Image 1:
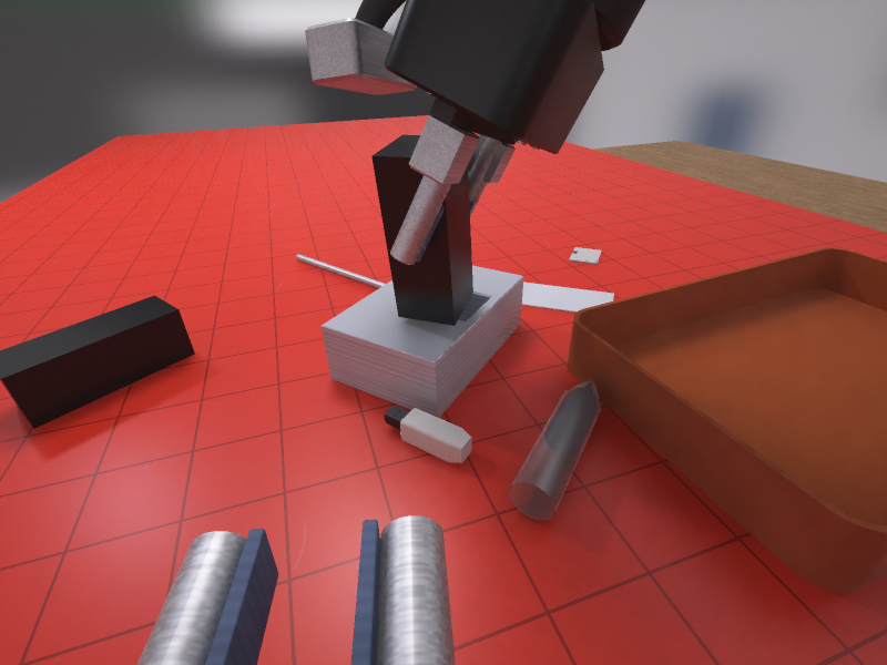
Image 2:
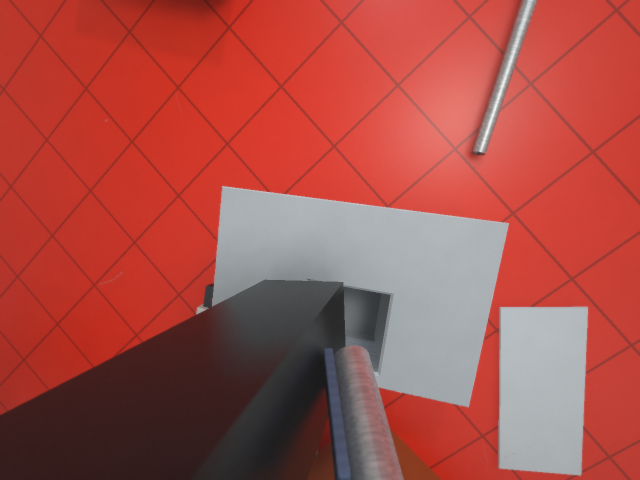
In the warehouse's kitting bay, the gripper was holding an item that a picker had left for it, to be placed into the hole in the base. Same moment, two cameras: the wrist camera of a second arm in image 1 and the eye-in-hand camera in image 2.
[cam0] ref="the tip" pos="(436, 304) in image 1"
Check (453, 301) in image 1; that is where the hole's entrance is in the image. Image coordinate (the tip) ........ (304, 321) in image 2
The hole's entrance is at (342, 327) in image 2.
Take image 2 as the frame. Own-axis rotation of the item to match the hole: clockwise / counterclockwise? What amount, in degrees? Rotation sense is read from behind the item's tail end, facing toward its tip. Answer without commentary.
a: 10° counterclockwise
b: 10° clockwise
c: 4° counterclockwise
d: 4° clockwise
b
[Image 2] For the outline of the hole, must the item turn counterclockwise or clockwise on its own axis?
Clockwise
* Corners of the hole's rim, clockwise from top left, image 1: (414, 307), (443, 285), (490, 296), (464, 320)
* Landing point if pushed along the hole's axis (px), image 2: (306, 316)
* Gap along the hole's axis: 4.9 mm
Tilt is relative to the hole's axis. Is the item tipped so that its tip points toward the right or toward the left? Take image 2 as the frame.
Its tip points toward the right.
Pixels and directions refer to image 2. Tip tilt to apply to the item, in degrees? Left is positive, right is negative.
+6°
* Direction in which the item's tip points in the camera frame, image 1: [0.08, 0.79, 0.61]
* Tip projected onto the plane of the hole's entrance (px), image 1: (437, 312)
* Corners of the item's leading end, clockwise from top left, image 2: (264, 279), (343, 281), (346, 364), (269, 356)
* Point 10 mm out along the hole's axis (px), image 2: (340, 338)
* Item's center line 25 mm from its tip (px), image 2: (278, 351)
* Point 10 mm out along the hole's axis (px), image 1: (452, 286)
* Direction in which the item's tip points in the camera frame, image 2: [0.27, -0.10, 0.96]
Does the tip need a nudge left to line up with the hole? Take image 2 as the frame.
No
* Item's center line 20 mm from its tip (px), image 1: (433, 273)
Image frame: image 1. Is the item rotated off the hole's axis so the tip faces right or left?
Right
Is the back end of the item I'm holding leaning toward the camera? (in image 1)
Yes.
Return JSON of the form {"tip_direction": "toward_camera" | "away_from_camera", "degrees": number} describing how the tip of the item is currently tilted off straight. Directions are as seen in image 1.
{"tip_direction": "away_from_camera", "degrees": 6}
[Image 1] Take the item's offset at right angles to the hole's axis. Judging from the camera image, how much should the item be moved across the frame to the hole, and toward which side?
9.4 mm toward the right
